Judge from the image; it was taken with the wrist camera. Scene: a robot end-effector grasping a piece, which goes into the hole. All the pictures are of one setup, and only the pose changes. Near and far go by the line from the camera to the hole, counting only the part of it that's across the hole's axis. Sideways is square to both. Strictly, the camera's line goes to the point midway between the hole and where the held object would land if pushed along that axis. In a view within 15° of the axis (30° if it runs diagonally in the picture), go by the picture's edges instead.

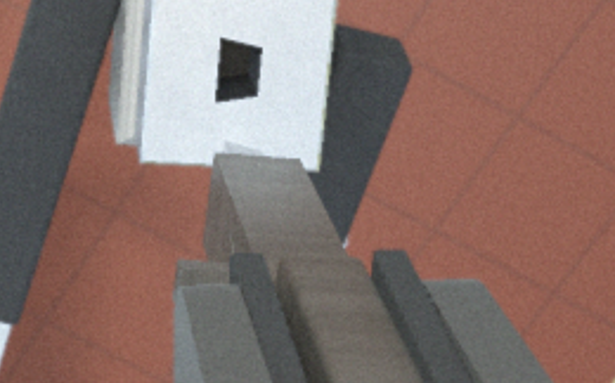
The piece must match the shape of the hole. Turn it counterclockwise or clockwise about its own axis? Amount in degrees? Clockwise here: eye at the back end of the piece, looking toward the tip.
Counterclockwise, 2°
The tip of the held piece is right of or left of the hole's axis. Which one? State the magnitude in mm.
Left, 3.1 mm
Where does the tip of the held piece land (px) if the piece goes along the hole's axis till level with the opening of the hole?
[224, 131]

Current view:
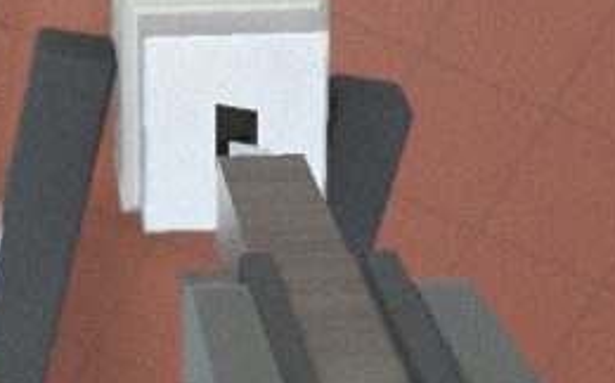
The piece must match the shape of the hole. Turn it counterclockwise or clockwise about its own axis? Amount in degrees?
0°
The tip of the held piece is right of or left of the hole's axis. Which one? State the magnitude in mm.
0.0 mm
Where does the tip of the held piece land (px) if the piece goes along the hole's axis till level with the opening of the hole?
[236, 135]

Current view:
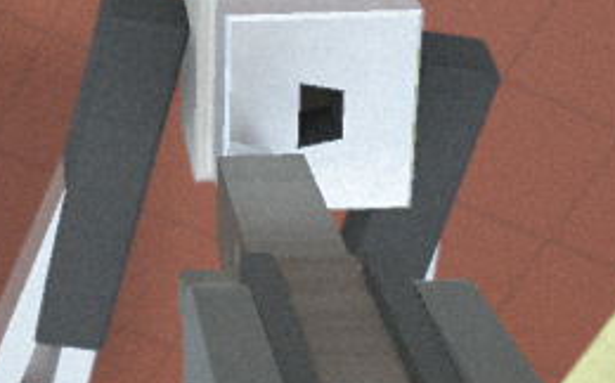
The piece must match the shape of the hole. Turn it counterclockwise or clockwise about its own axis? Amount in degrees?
0°
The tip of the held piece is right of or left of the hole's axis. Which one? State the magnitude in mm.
Left, 7.4 mm
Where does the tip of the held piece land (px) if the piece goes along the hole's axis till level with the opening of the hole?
[247, 163]

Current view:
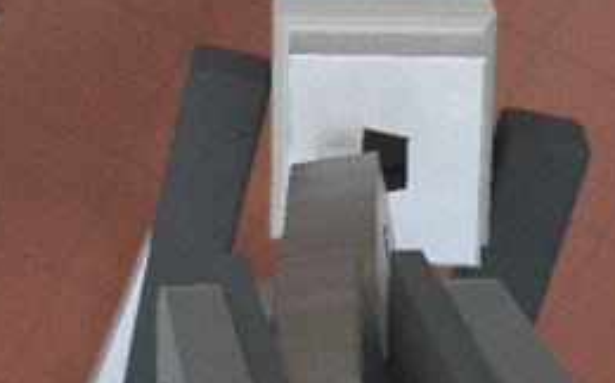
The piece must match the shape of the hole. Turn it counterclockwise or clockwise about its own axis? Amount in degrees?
Clockwise, 12°
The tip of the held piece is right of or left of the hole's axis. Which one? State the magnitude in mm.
Left, 3.5 mm
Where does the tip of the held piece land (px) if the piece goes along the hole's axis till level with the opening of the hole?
[344, 169]

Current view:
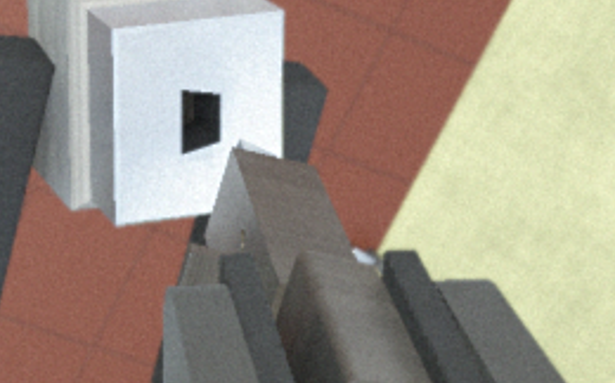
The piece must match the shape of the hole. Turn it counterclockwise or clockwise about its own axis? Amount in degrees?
Counterclockwise, 16°
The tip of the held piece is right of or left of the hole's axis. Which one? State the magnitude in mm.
0.0 mm
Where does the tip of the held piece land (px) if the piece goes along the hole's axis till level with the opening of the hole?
[200, 132]

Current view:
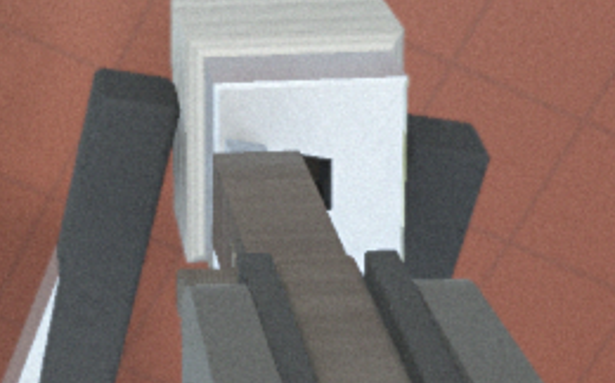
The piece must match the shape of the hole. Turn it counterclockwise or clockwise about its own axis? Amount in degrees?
0°
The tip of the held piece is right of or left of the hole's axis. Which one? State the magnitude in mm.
Left, 4.7 mm
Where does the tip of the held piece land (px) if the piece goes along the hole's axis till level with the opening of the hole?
[244, 167]

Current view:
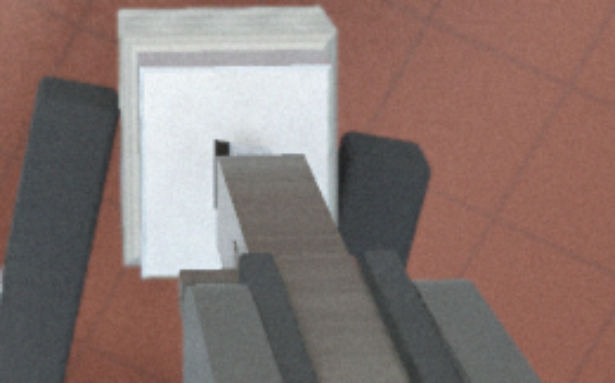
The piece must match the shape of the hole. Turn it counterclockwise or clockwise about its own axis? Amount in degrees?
0°
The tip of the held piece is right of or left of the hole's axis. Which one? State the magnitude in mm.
Right, 1.0 mm
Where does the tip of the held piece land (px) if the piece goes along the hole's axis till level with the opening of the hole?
[248, 169]
